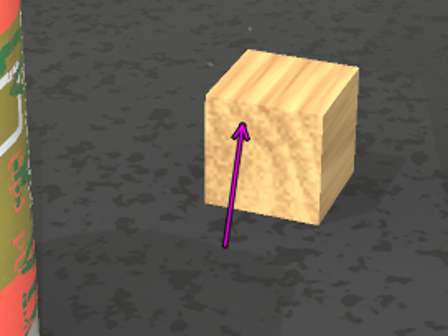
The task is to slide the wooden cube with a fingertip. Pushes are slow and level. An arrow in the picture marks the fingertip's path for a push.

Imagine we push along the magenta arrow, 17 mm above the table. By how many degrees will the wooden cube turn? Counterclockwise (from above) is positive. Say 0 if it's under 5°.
-29
